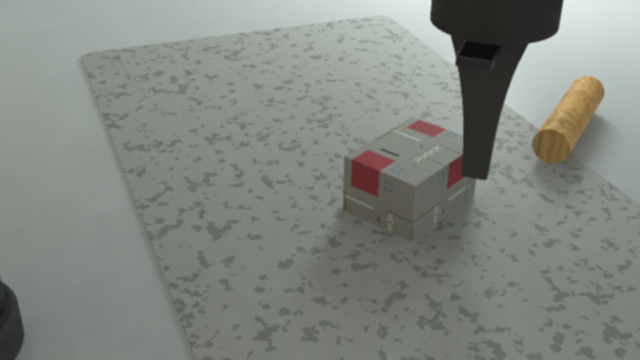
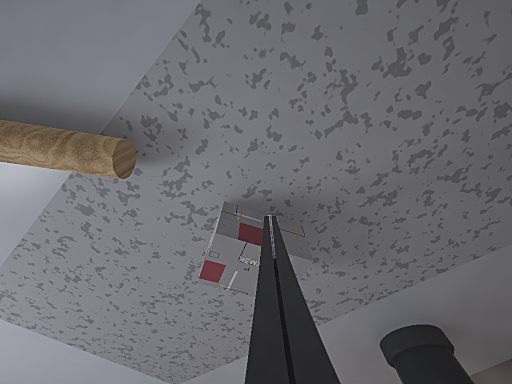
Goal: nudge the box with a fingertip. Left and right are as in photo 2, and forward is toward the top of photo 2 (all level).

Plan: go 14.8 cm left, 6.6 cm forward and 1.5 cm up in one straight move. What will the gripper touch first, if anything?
Nothing
